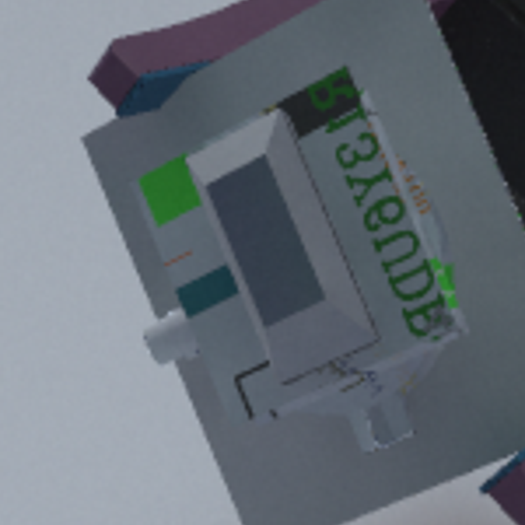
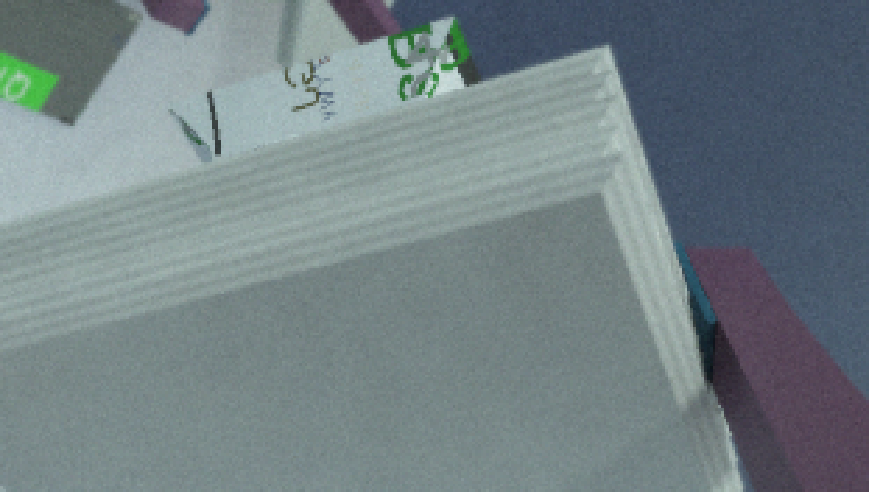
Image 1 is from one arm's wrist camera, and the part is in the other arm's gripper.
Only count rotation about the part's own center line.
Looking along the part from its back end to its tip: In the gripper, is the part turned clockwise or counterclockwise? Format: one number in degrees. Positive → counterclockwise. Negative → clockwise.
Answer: 19.9

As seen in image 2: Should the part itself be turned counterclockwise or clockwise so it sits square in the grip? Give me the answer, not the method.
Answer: clockwise
